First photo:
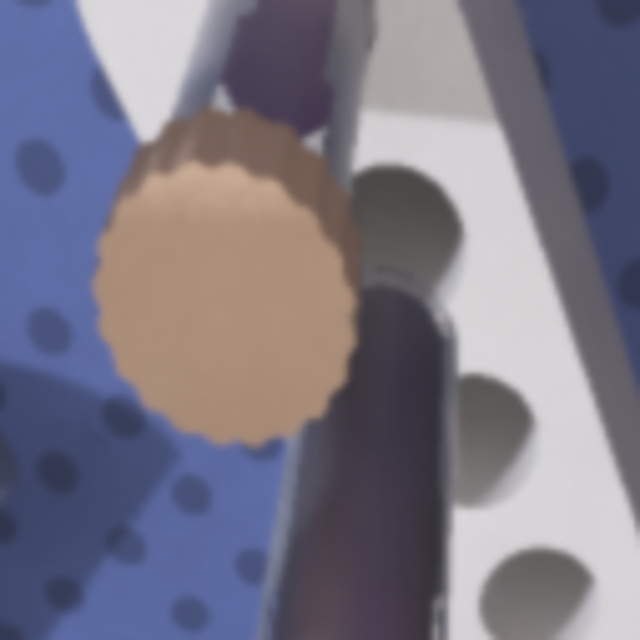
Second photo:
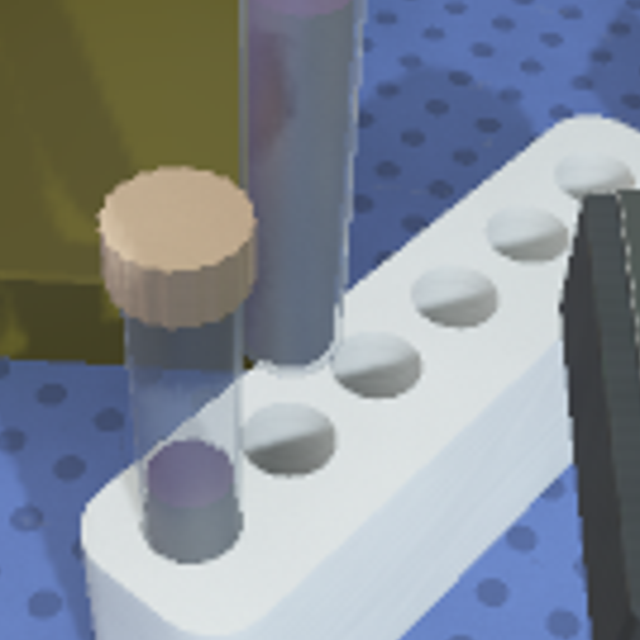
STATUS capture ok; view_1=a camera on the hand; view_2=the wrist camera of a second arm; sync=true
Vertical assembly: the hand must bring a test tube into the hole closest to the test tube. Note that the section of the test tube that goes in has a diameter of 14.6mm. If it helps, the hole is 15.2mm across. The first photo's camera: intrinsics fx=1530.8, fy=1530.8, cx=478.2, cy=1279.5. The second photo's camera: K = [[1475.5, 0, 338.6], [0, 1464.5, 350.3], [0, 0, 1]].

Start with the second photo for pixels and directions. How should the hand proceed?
It's lined up and straight, so slide it straight in.
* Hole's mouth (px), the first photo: (393, 248)
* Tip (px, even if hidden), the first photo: (382, 348)
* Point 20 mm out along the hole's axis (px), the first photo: (384, 340)
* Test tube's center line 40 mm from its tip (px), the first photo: (358, 589)
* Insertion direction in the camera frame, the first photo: [0.01, -0.82, 0.57]
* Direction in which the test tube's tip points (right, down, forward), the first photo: [0.01, -0.82, 0.57]
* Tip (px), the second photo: (290, 343)
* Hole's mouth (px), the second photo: (288, 439)
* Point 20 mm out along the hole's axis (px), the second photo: (291, 352)
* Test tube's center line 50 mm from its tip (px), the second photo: (299, 60)
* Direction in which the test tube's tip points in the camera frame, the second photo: [-0.05, 0.67, 0.74]
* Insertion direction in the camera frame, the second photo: [-0.04, 0.67, 0.74]
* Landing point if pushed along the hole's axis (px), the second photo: (287, 439)
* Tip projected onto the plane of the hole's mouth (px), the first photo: (393, 246)
